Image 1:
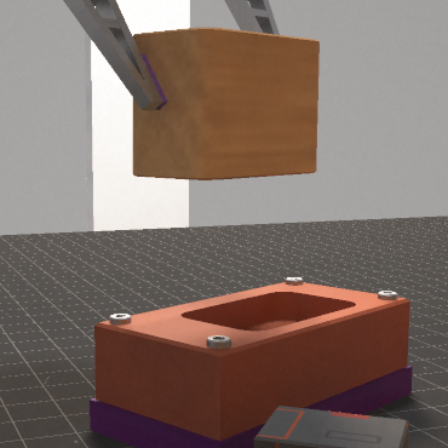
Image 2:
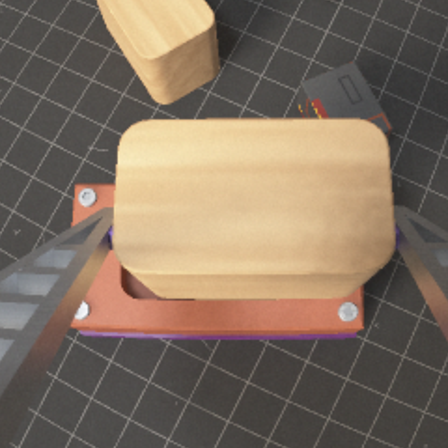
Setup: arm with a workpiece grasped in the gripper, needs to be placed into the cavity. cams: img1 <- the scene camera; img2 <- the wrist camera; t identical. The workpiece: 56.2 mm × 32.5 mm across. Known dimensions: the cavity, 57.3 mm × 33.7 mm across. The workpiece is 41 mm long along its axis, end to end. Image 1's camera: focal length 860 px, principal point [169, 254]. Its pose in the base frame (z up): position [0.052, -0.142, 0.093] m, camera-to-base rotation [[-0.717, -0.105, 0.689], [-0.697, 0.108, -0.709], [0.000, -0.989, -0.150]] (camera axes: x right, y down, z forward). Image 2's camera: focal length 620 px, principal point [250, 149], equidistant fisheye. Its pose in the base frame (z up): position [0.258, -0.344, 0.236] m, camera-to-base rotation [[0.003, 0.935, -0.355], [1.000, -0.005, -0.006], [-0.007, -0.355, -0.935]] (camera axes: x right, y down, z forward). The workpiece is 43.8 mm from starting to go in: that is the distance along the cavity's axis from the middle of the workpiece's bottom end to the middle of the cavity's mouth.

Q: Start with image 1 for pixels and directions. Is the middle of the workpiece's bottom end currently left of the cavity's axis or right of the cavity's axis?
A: Left
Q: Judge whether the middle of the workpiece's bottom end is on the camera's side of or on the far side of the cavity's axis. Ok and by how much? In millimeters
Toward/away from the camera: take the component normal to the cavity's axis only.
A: Camera's side, 9.0 mm
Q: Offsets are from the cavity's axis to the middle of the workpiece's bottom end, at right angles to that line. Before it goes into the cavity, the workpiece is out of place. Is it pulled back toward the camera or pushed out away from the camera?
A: Pulled back
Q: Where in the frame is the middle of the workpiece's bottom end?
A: [227, 174]
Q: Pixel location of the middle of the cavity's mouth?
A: [271, 309]
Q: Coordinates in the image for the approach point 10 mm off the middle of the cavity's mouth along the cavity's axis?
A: [271, 278]
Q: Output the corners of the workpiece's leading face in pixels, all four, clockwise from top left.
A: [126, 175], [244, 169], [321, 172], [205, 180]
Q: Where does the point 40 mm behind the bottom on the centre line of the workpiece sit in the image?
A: [228, 39]
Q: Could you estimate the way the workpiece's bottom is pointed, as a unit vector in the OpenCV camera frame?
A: [0.00, 0.99, 0.15]
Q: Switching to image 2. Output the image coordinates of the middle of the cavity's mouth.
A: [205, 250]
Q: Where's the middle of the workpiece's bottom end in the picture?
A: [253, 237]
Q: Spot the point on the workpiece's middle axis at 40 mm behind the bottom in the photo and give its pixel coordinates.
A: [253, 193]
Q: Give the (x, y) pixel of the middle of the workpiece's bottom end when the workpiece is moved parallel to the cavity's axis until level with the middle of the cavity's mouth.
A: [254, 266]
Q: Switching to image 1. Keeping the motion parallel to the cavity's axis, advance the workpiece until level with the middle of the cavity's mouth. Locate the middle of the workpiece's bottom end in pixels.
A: [225, 314]
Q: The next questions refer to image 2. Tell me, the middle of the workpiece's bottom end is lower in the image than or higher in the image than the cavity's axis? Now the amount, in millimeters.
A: Lower, 5.4 mm
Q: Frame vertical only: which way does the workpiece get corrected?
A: Toward the top
